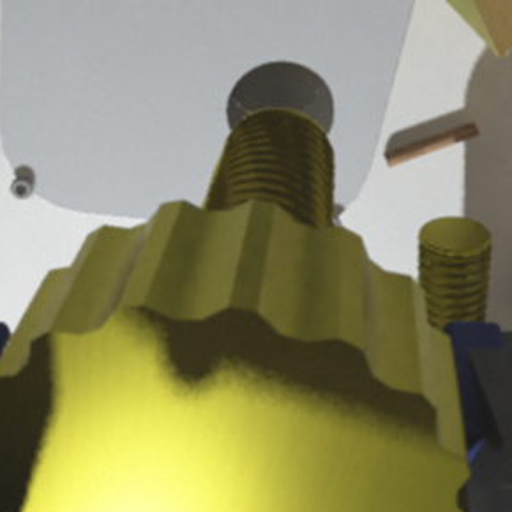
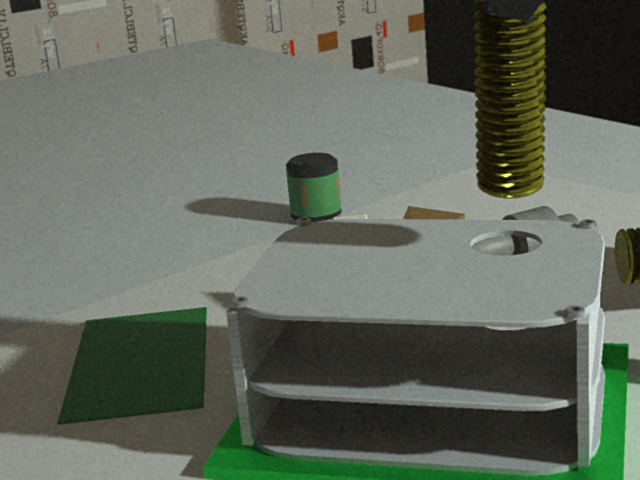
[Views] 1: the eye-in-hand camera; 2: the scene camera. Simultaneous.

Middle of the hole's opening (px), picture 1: (280, 112)
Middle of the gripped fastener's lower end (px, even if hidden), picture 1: (278, 156)
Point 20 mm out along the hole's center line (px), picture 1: (288, 151)
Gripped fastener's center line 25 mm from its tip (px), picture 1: (265, 225)
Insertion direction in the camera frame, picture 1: [0.00, -0.68, 0.73]
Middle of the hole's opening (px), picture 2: (506, 242)
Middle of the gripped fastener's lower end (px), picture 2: (510, 184)
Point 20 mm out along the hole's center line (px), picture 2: (504, 179)
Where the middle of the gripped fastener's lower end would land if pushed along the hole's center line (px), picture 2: (512, 244)
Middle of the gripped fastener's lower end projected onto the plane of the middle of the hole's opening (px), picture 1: (273, 119)
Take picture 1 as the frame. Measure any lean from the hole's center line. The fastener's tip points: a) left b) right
b
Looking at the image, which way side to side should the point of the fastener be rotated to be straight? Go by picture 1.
Left
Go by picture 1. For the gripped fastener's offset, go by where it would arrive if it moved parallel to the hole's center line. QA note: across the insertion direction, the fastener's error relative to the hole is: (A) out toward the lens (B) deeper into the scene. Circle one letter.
B
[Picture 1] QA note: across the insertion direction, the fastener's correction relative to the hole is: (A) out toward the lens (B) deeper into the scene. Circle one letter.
A
